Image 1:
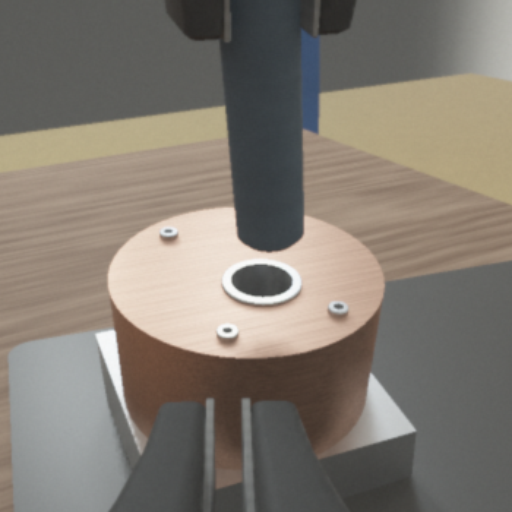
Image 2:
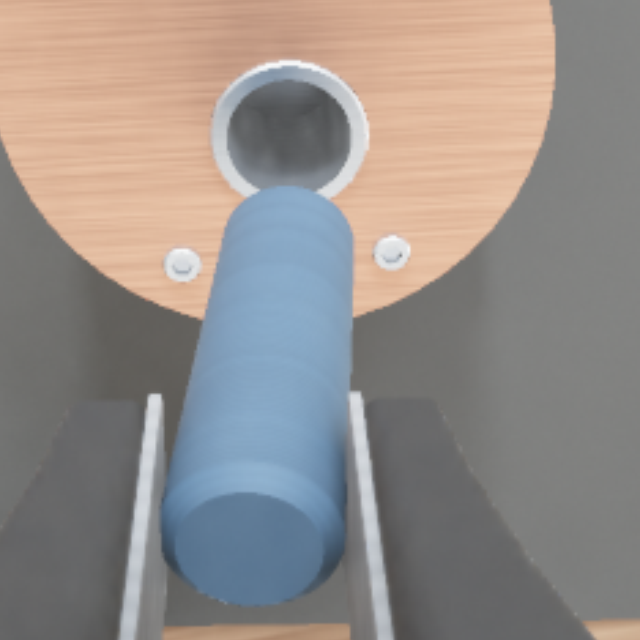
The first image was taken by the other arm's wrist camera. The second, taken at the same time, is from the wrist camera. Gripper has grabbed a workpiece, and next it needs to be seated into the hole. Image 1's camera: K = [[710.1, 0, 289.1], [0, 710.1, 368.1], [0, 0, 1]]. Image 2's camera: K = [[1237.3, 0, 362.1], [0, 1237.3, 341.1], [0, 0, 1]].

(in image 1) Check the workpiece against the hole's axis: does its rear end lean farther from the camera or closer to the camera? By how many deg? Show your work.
If it were straight, the workpiece would be seen about 60° from end-on
It's seen about 59° from end-on
Its rear end leans 60 - 59 = 1° closer to the camera, so its tip points farther from the camera
Final answer: Closer, 1°

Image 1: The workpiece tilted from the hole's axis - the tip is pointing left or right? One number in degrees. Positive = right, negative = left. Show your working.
Tip at (270, 238)
30 mm back along its center line: (264, 110)
If it were straight, that would be at (275, 108)
The difference has a component of 11.9 px left
At about 4.91 px/mm, that's 11.9 / 4.91 = 2.4 mm
Its rear end leans asin(2.4 / 30) = 5° that way, so its tip points right
Final answer: 5

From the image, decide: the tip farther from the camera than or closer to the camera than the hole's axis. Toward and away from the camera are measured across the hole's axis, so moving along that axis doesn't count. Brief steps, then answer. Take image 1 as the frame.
Image 1: tip at (270, 238), hole at (262, 280)
Image 2: tip at (289, 239), hole at (289, 139)
Let g be the gap along the axis, d the offset away from image 1's camera, and s the offset to the right in image 1
s ≈ 1.8 mm
In image 1 it looks 9.6 mm out along the axis: 0.84 g + 0.54 d = 9.6
In image 2 it looks 11.8 mm out along the axis: 0.39 g - 0.85 d + 0.37 s = 11.8
Solving: g = 15.3 mm, d = -6.1 mm
Final answer: Closer
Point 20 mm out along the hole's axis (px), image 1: (264, 207)
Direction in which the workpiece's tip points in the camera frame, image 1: [0.03, 0.75, 0.66]
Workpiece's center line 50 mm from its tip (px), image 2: (254, 507)
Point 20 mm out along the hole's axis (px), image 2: (293, 208)
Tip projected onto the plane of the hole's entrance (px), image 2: (286, 185)
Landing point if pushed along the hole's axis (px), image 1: (268, 293)

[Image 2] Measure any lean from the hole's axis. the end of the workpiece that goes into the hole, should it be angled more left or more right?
left
